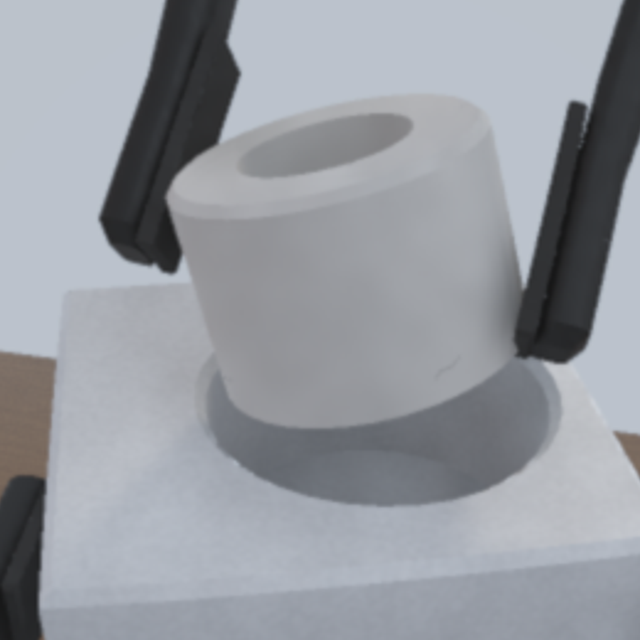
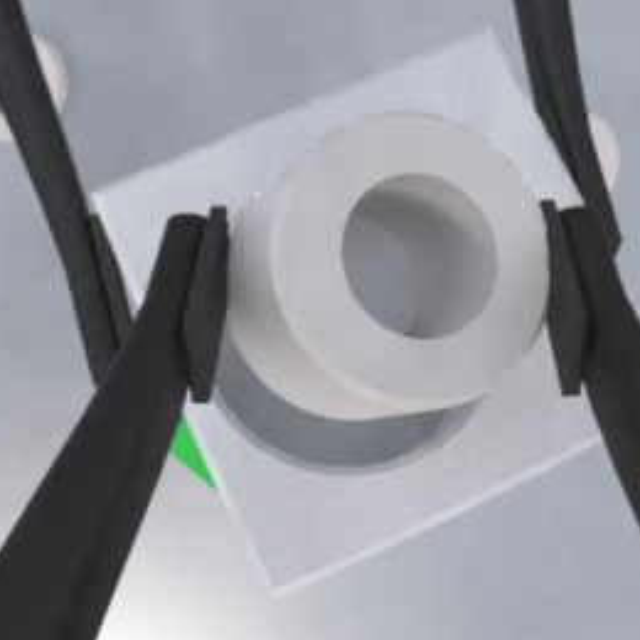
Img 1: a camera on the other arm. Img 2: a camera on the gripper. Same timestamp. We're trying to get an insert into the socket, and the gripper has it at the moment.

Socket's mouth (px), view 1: (378, 390)
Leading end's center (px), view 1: (375, 345)
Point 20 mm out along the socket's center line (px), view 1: (386, 219)
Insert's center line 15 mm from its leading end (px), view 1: (340, 208)
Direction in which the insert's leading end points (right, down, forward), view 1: [0.23, 0.87, 0.44]
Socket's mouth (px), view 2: (348, 318)
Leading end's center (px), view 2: (351, 287)
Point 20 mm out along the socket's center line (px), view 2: (358, 289)
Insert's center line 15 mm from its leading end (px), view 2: (397, 266)
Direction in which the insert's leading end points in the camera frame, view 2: [-0.34, 0.30, 0.89]
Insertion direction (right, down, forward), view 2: [-0.07, 0.33, 0.94]
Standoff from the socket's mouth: 7 mm
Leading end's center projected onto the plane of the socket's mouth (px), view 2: (347, 298)
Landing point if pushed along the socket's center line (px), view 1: (372, 403)
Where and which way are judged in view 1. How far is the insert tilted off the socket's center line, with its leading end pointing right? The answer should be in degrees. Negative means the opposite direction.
15.1
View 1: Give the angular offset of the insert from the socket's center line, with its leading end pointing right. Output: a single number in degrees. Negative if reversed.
15.1
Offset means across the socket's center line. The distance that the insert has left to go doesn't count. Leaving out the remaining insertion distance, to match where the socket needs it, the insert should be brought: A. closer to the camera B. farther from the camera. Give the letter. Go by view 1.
B
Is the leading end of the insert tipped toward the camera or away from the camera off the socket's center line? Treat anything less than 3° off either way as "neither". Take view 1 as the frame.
Toward
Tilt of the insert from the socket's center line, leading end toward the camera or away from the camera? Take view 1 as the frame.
Toward
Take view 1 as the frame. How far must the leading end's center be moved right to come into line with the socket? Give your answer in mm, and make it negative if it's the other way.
1
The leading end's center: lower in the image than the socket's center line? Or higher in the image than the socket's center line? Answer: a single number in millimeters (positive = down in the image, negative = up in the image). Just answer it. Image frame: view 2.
-3
